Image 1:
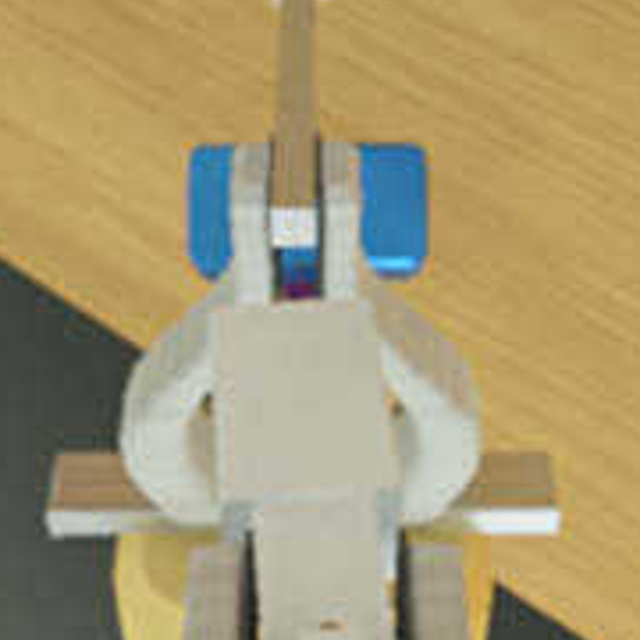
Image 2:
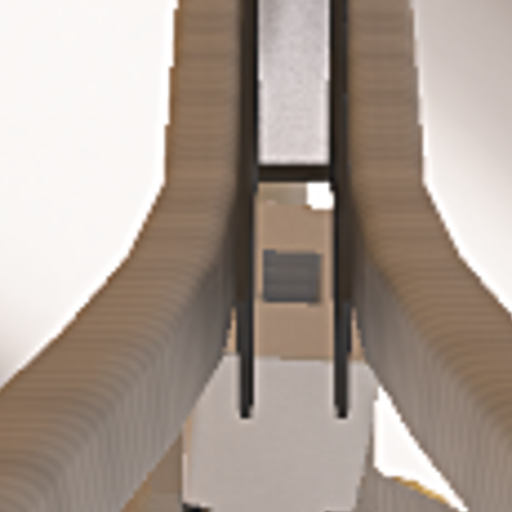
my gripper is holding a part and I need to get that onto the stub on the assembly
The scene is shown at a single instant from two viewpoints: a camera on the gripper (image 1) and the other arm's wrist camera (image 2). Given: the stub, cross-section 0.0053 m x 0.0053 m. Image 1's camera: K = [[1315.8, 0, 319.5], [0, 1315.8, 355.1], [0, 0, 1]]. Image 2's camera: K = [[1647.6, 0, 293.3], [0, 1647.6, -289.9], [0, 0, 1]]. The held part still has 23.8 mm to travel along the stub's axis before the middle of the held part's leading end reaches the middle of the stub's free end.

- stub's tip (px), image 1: (293, 227)
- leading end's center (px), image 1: (291, 353)
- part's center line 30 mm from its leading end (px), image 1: (318, 597)
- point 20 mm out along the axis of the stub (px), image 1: (290, 333)
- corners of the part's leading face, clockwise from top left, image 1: (207, 306), (372, 294), (367, 396), (217, 408)
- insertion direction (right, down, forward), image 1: [0.00, -0.66, 0.75]
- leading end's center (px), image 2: (292, 276)
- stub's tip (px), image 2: (293, 134)
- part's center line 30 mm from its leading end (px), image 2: (264, 462)
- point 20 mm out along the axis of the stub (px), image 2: (293, 258)
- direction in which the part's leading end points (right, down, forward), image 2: [0.10, -0.83, -0.56]
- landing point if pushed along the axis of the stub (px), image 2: (292, 131)
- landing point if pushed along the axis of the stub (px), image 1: (294, 224)
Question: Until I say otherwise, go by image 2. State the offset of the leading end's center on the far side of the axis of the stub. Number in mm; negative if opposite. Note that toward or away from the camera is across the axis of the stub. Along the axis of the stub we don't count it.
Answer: 0
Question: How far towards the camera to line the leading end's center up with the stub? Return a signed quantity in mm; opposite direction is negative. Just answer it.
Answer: 0
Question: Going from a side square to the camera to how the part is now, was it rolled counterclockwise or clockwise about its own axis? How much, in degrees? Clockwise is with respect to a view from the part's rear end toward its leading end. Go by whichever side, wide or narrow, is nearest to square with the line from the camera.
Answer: clockwise, 7.5 degrees
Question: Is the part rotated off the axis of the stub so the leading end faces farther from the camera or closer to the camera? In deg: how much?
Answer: farther, 8.4 degrees
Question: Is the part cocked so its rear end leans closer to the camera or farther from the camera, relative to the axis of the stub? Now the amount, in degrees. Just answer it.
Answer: closer, 8.4 degrees
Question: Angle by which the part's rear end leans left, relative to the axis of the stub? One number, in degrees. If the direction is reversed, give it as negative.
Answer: 5.5
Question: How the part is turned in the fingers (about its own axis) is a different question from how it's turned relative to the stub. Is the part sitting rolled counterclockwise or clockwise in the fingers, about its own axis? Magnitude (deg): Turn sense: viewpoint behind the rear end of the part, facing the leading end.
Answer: clockwise, 0.4 degrees
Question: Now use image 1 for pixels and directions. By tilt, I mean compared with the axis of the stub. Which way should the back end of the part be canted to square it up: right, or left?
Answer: It should be canted left.
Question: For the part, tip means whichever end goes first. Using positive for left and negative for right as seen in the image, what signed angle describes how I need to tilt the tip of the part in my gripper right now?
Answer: -5.8°
